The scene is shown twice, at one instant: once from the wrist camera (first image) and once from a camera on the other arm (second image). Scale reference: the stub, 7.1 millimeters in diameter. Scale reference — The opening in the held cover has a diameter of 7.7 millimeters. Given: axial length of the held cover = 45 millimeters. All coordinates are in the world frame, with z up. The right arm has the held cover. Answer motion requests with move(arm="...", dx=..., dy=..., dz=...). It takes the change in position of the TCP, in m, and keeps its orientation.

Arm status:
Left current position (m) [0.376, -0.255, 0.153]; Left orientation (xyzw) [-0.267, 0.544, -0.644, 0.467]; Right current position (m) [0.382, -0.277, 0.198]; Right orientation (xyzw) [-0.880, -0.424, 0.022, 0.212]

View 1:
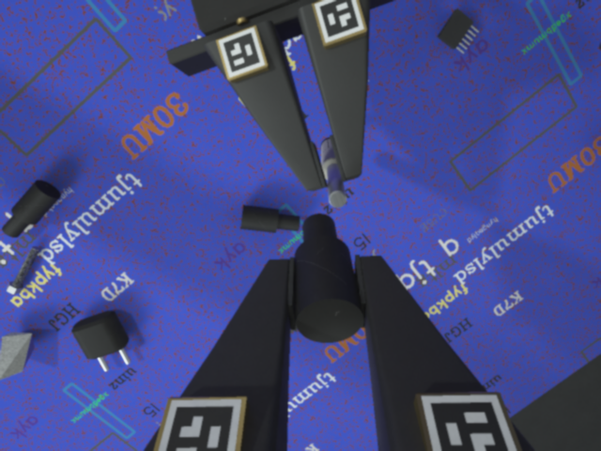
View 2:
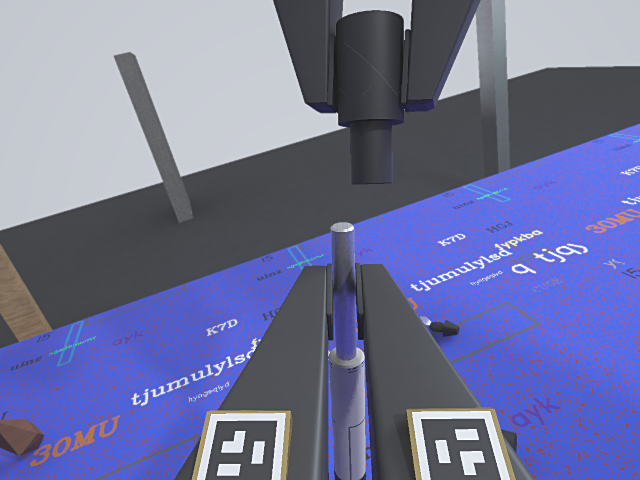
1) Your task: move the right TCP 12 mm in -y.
move(arm="right", dx=0.000, dy=-0.012, dz=0.000)
